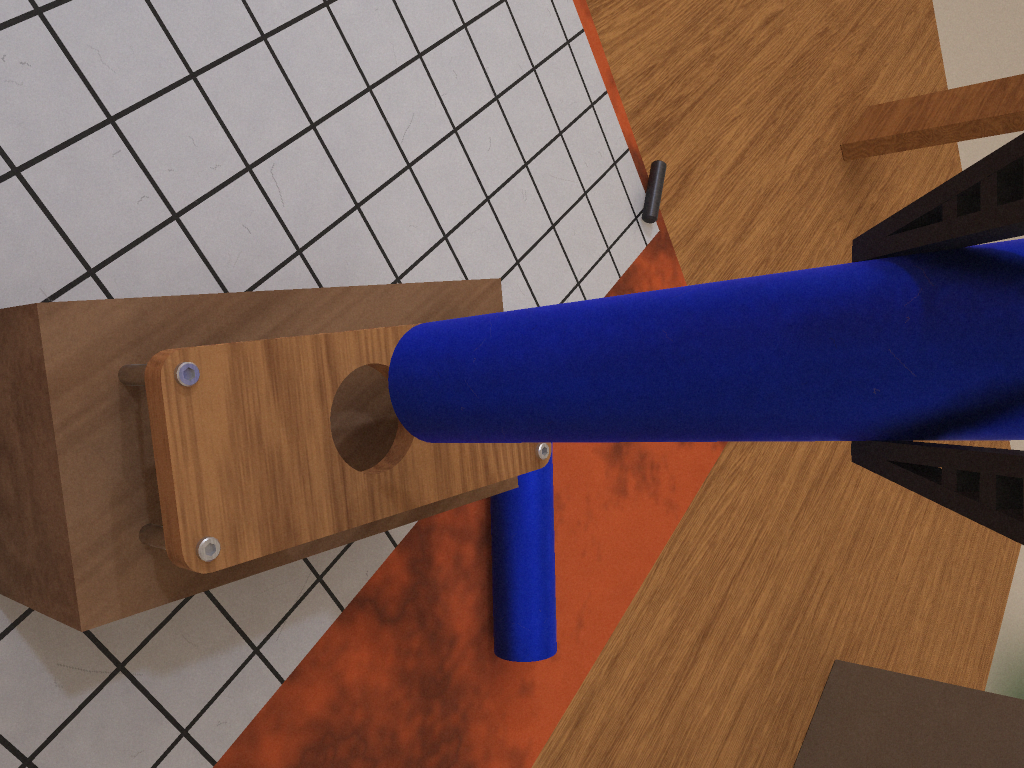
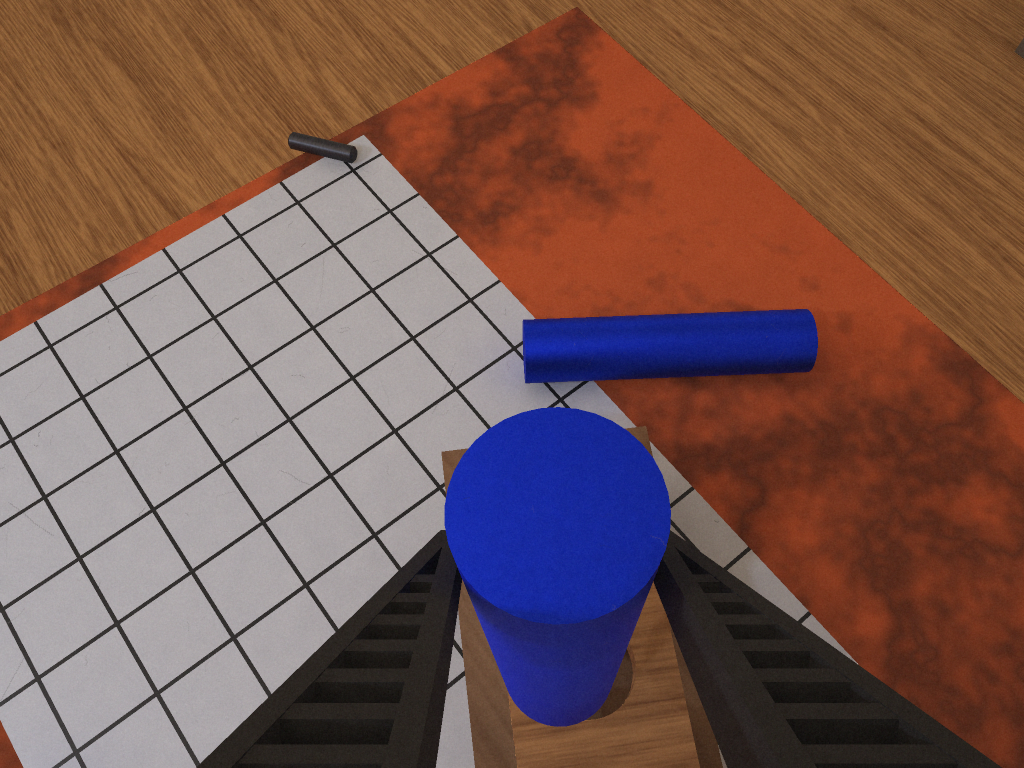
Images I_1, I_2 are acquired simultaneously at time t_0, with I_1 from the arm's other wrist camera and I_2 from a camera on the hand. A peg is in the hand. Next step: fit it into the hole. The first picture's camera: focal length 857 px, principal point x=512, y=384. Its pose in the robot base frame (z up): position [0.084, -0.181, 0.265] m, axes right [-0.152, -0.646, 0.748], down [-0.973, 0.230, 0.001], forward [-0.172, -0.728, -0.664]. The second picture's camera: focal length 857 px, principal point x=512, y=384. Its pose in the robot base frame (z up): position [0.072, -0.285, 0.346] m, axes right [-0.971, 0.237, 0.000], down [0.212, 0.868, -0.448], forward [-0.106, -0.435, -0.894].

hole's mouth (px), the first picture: x=375, y=418
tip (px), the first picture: x=434, y=382
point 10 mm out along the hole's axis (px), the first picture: x=401, y=419
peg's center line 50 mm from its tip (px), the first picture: x=611, y=369
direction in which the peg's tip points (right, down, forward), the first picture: [-0.75, 0.05, 0.66]
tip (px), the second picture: x=558, y=667
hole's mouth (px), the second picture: x=586, y=666
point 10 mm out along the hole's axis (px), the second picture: x=588, y=660
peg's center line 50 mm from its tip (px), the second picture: x=558, y=628
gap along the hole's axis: 26 mm
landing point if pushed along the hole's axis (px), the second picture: x=553, y=681
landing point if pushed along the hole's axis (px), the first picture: x=363, y=382

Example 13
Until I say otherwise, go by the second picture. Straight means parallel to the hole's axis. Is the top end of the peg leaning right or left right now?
Left

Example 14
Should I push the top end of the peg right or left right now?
Right

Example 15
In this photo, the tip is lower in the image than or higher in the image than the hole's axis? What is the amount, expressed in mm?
lower, 4 mm

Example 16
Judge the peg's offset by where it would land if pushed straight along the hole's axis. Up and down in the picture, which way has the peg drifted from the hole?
Down
